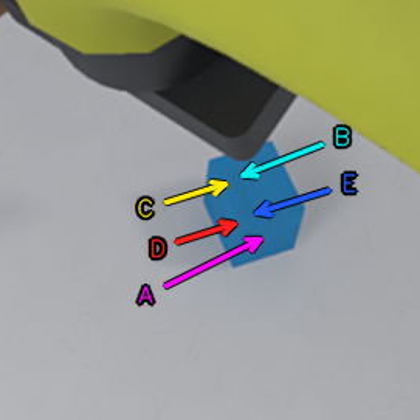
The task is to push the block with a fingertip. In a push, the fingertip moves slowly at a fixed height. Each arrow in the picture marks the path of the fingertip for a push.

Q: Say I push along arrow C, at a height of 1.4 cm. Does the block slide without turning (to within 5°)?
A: No.
